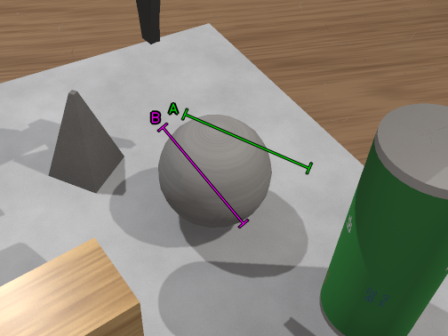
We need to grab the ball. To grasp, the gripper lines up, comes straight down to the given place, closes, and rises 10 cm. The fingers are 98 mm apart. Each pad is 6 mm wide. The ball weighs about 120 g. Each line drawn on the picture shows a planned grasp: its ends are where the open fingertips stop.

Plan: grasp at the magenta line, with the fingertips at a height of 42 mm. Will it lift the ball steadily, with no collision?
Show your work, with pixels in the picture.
Open fingertips: (162, 127) and (243, 223)
Way in: clear.
The fingers overlap it by 30 mm from their tips.
Width at the pads: 69 mm
Once gripped, the pads press on it about 15° from head-on.
Weight: about 120 g
Center of mass: (214, 171), 12 mm horizontally from the middle of where it's gripped
The pads can hold that.
Answer: Yes
